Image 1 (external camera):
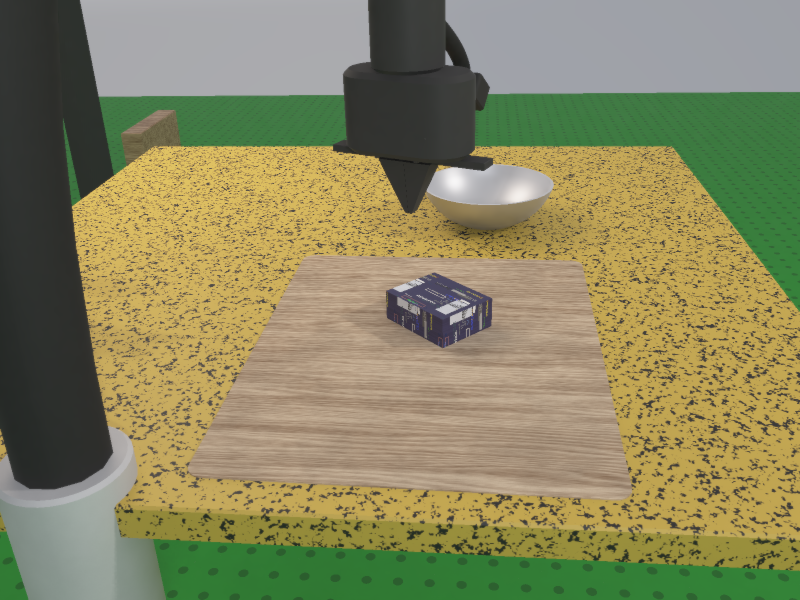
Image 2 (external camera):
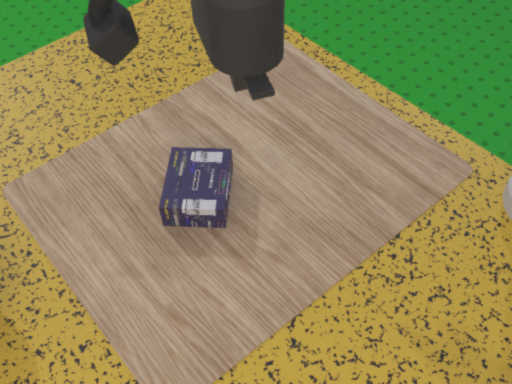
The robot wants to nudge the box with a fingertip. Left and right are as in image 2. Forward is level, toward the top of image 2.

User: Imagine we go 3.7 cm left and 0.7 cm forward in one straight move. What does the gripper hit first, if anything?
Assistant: Nothing
